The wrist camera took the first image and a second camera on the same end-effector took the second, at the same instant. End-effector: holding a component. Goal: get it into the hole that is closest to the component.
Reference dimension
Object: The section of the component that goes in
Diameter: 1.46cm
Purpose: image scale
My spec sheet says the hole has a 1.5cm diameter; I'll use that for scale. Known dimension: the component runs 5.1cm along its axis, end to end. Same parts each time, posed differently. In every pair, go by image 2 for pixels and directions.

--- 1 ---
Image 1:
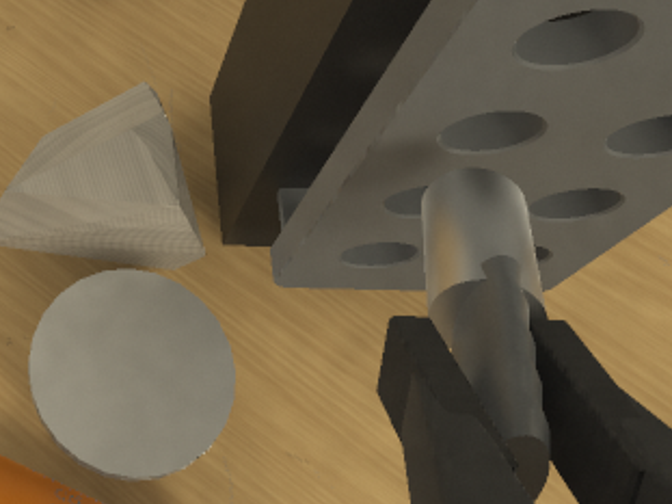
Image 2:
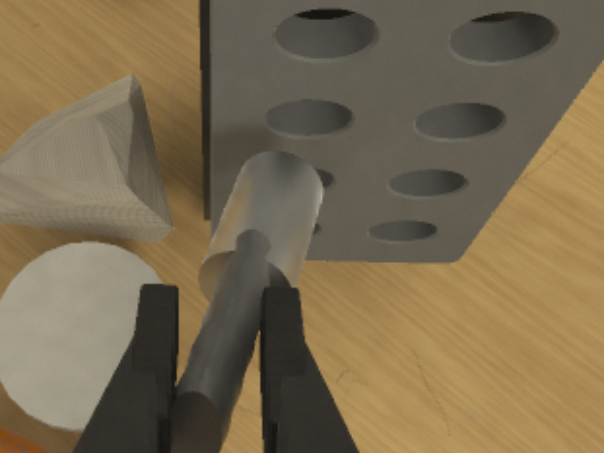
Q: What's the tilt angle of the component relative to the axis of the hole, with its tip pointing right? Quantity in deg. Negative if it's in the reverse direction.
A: 13

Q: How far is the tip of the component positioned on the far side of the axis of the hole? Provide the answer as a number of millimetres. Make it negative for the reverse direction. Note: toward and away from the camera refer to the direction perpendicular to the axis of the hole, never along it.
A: 0.5

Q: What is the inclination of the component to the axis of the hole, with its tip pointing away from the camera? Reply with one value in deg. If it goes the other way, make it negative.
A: 29

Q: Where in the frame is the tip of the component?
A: (281, 183)

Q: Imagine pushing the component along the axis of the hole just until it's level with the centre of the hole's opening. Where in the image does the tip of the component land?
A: (280, 122)

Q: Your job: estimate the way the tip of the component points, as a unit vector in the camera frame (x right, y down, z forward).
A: [0.29, -0.52, 0.80]

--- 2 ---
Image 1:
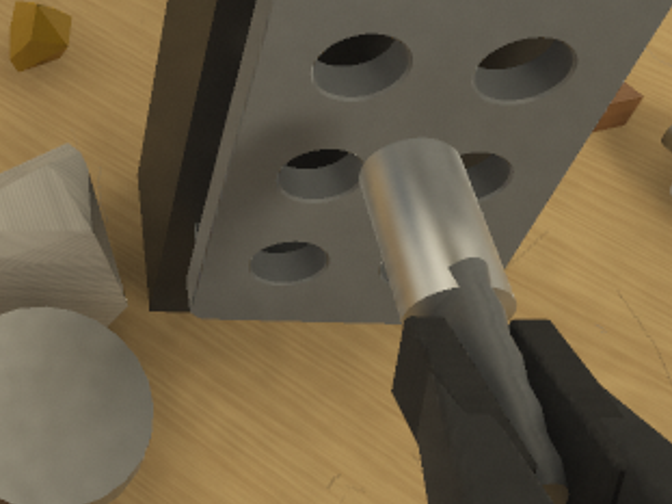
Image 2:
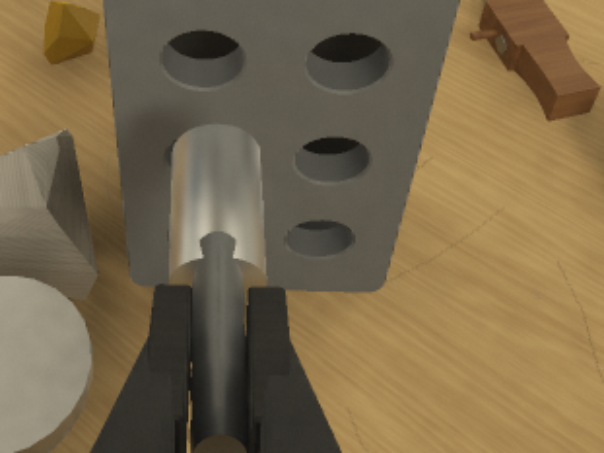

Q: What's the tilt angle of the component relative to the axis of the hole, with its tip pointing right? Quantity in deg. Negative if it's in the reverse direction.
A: -1

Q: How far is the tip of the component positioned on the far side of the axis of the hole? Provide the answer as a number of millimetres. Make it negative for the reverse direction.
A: 0.0

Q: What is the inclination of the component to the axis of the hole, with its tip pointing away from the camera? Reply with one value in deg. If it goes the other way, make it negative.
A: 0

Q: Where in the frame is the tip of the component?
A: (216, 150)

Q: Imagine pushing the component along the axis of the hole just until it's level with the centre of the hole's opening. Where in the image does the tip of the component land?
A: (218, 62)

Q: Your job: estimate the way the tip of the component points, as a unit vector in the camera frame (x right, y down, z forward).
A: [0.00, -0.72, 0.69]

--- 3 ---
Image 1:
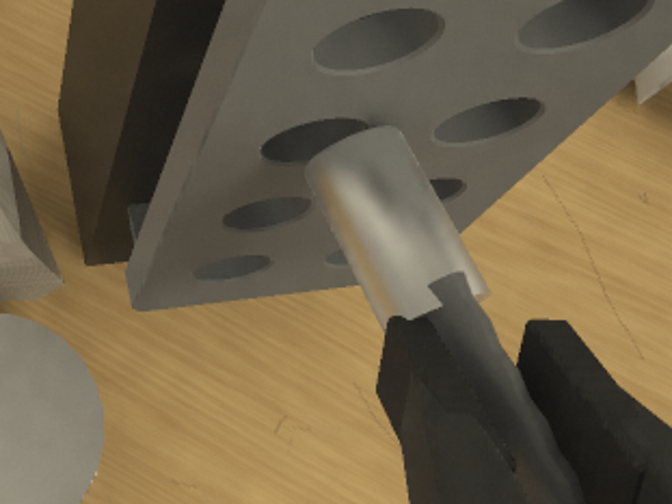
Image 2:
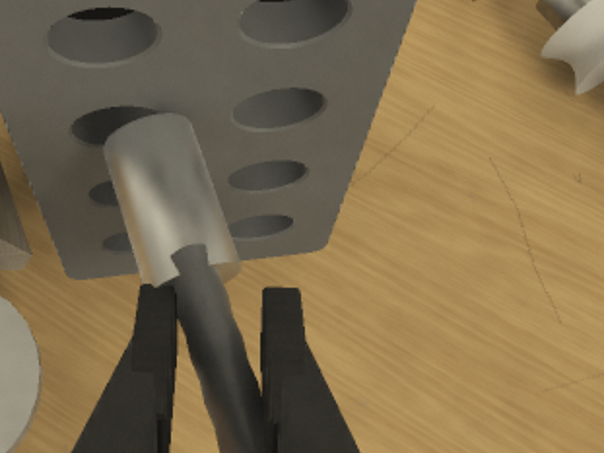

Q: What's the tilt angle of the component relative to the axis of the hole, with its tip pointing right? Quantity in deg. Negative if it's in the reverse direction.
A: -11

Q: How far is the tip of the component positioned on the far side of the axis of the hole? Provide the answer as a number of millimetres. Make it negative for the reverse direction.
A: -1.4

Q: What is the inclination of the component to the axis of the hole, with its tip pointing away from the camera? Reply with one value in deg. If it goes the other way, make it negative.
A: 0

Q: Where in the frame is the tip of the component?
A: (146, 135)

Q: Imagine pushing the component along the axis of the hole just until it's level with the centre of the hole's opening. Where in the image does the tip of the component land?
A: (145, 122)

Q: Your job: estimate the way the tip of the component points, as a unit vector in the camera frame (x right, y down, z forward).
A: [-0.31, -0.83, 0.46]

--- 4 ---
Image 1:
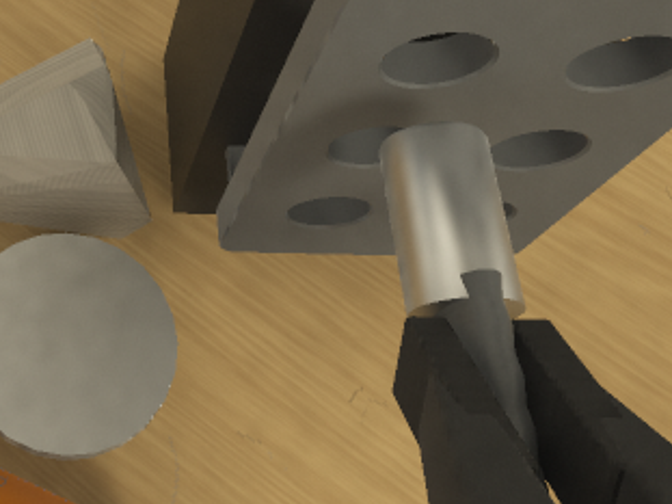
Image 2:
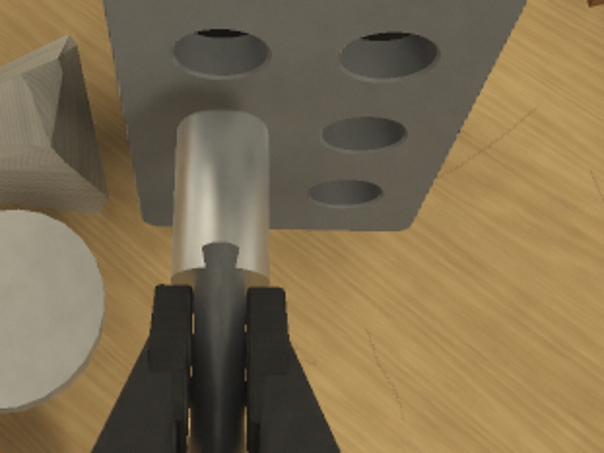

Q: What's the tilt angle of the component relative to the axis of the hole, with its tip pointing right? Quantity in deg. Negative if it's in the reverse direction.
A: 0

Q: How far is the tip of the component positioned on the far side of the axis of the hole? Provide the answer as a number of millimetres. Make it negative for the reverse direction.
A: 8.3

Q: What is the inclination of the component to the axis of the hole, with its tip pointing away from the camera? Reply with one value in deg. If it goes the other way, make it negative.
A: 0

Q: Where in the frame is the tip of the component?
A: (222, 128)

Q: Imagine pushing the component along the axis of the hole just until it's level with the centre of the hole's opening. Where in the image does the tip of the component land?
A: (223, 80)

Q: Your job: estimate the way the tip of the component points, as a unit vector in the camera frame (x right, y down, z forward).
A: [0.03, -0.87, 0.50]

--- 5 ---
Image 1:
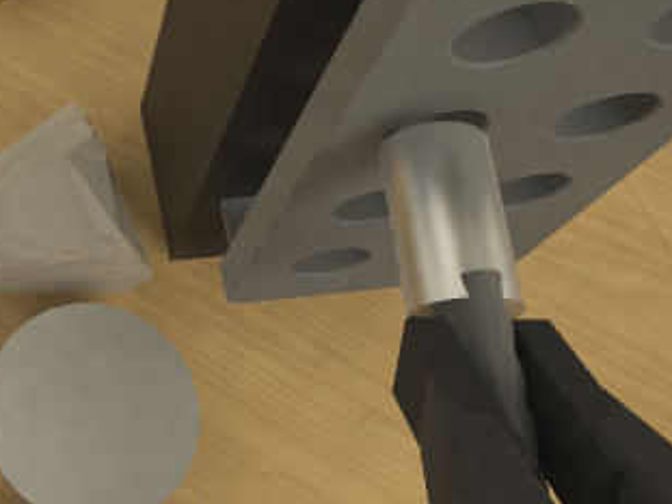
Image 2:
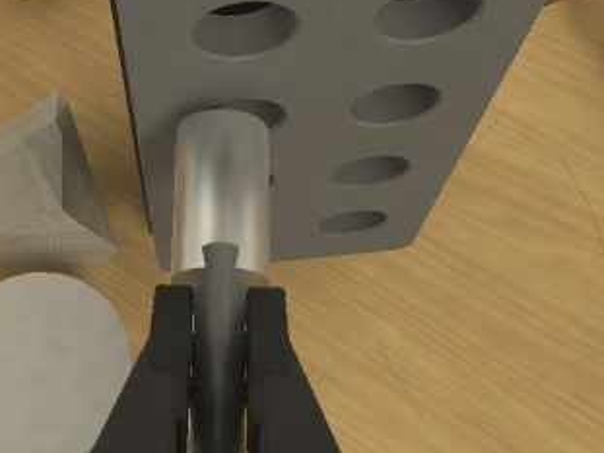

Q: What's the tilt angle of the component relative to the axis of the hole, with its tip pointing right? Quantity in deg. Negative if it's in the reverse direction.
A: 7

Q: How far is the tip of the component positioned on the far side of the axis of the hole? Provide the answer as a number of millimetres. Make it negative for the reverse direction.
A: -5.1

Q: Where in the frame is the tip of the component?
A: (222, 128)

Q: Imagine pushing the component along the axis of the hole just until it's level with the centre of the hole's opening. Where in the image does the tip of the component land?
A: (220, 110)

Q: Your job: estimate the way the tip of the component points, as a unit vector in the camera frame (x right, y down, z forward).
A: [0.03, -0.87, 0.50]
